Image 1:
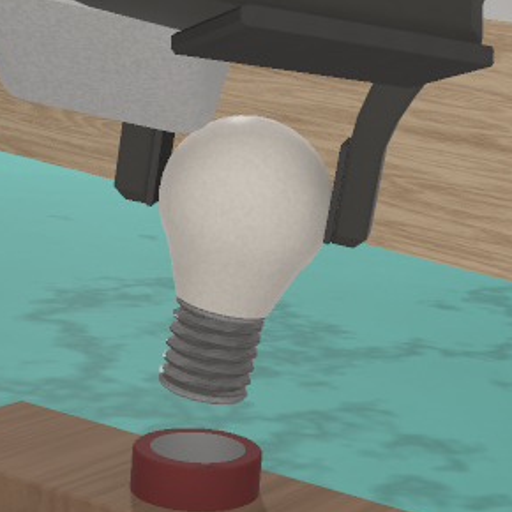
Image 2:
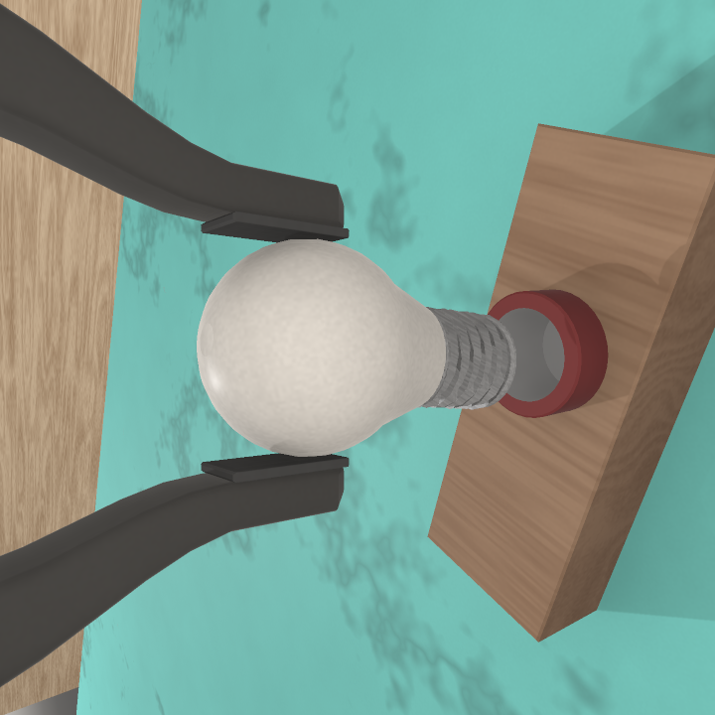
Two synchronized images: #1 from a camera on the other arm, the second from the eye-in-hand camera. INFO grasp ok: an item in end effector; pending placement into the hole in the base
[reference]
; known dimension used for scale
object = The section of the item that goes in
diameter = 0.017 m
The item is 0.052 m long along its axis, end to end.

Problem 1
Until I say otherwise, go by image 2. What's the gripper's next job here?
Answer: Swing the item's rear end 9° toward the bottom of the picture, pivoting on its leading end. Then guide it straight in.
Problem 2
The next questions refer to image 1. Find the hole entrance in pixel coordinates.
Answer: (198, 447)
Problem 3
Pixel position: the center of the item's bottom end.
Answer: (202, 388)
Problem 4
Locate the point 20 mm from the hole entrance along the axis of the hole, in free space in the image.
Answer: (206, 344)
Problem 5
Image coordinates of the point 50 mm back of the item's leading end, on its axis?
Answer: (265, 127)
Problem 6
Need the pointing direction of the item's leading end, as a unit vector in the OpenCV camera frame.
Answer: [-0.27, 0.93, 0.23]
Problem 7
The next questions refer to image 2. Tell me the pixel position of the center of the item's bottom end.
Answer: (481, 361)
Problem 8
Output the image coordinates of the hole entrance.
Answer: (524, 355)
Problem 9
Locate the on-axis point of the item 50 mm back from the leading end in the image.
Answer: (217, 340)
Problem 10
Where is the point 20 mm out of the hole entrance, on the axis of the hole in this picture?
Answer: (447, 365)
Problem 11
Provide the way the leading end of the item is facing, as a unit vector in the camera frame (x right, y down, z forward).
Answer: [0.81, 0.06, 0.58]
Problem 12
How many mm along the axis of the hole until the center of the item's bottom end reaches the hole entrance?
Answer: 11.4 mm
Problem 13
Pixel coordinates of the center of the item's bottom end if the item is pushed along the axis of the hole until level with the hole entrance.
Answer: (523, 355)
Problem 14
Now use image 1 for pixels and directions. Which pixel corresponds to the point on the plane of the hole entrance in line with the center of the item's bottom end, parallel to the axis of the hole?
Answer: (197, 446)
